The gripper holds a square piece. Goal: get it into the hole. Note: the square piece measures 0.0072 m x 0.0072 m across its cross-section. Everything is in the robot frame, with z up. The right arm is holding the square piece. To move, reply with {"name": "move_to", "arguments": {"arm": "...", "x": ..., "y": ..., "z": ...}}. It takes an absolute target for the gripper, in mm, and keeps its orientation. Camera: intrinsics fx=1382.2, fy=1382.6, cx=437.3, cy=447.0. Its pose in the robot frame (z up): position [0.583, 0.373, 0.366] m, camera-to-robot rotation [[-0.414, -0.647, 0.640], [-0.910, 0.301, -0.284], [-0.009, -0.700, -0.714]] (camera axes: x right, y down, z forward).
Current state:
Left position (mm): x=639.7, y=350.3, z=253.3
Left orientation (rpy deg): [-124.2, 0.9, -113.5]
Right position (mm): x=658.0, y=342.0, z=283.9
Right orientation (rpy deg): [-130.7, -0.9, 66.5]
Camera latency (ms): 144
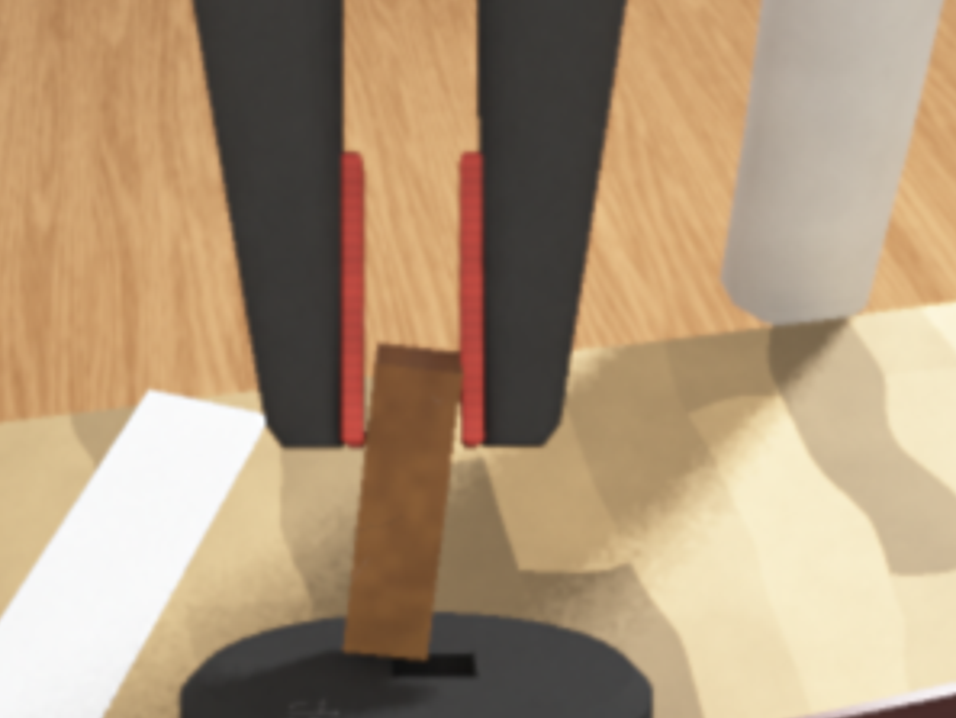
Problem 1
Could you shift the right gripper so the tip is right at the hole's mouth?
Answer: {"name": "move_to", "arguments": {"arm": "right", "x": 653.6, "y": 339.4, "z": 283.7}}
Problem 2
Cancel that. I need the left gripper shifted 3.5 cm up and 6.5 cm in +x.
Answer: {"name": "move_to", "arguments": {"arm": "left", "x": 704.7, "y": 350.3, "z": 288.3}}
